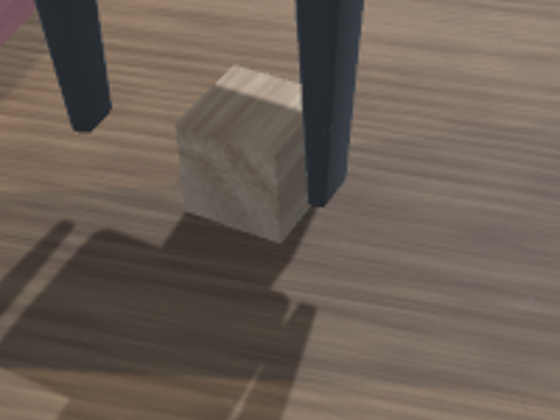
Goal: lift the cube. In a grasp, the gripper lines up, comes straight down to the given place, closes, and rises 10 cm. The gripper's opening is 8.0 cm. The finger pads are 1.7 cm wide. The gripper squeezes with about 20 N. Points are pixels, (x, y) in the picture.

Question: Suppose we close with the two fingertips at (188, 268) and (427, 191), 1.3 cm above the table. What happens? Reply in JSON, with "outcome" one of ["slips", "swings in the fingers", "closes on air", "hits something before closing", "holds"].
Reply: {"outcome": "closes on air"}
